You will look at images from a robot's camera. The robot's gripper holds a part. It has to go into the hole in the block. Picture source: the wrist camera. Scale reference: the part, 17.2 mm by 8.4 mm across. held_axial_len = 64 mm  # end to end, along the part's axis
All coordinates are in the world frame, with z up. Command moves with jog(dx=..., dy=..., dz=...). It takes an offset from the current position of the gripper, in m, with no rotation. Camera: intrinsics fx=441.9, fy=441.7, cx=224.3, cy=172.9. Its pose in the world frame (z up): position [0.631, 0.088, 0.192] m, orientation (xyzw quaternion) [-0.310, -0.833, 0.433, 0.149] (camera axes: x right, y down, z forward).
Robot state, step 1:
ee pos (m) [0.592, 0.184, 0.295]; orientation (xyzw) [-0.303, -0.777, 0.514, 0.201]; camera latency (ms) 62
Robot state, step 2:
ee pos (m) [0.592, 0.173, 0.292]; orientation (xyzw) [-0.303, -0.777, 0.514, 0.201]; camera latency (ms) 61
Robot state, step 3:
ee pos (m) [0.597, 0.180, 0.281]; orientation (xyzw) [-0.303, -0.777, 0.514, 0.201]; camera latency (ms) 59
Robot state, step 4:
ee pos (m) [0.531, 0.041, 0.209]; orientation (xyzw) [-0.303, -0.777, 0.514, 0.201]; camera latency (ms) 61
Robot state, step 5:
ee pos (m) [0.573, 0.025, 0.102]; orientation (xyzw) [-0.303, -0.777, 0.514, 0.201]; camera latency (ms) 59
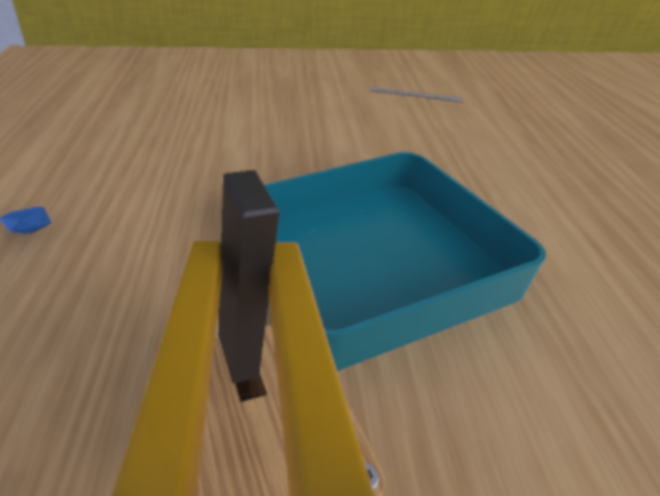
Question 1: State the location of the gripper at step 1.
[0.592, 0.184, 0.295]
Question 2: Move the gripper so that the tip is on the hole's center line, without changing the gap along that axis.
jog(dx=-0.003, dy=0.001, dz=0.000)
